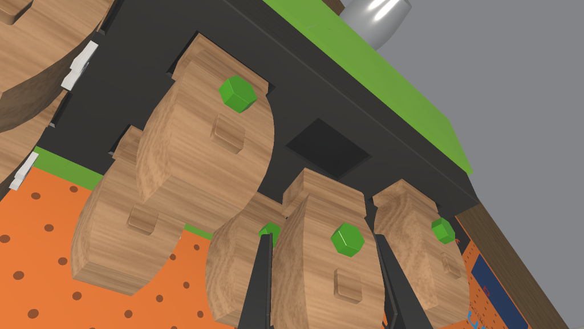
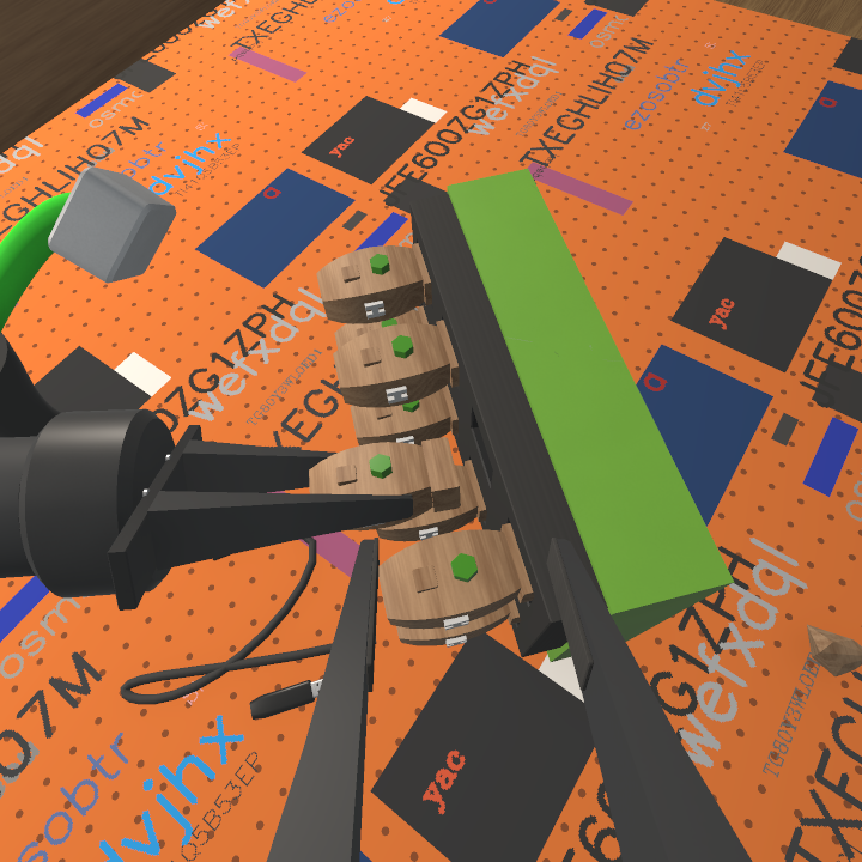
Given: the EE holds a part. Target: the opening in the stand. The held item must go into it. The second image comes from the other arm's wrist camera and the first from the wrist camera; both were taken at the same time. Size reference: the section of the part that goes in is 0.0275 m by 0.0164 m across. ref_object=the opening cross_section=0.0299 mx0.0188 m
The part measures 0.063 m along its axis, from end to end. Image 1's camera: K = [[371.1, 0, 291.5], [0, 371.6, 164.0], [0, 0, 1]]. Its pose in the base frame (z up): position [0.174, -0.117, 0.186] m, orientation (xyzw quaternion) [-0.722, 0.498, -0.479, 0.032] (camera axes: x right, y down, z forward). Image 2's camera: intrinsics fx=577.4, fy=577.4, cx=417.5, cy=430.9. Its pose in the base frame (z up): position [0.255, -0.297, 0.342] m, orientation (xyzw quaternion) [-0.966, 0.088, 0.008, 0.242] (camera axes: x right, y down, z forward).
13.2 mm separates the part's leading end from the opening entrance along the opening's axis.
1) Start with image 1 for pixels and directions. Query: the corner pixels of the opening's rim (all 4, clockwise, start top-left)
(285, 147), (318, 119), (370, 156), (337, 179)

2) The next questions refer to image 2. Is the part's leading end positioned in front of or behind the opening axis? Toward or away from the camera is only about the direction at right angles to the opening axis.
behind

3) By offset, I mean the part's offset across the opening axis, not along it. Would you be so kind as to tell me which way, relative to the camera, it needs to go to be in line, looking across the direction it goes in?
Toward the camera

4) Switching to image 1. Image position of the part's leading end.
(323, 191)

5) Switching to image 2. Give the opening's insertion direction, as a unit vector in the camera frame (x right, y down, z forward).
[0.97, -0.23, 0.06]

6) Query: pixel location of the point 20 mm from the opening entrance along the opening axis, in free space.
(436, 458)

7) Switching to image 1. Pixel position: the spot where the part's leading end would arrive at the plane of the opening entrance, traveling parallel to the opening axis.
(321, 167)

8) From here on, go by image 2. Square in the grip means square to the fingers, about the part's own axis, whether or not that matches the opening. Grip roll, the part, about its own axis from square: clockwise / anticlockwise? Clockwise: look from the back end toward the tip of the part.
clockwise

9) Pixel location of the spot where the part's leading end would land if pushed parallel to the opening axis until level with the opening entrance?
(483, 464)

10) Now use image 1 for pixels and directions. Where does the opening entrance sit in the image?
(328, 152)

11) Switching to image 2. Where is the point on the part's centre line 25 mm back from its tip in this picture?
(398, 481)

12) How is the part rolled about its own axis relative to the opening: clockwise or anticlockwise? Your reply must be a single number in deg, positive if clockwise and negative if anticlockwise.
-12

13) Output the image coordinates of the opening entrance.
(481, 447)

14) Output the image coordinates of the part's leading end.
(454, 471)

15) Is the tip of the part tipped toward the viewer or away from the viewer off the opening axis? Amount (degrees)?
1° toward

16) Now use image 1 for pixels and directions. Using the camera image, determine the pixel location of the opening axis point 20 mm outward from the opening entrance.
(332, 189)

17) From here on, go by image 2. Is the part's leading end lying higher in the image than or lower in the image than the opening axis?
lower

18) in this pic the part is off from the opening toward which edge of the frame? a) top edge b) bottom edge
b

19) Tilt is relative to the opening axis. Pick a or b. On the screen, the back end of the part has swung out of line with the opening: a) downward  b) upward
b

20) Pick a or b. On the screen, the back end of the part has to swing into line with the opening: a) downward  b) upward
a

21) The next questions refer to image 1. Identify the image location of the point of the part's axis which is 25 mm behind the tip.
(324, 244)

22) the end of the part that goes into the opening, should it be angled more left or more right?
left

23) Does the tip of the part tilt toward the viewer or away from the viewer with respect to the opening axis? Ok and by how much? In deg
3° away

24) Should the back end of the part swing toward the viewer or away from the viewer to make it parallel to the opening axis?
away
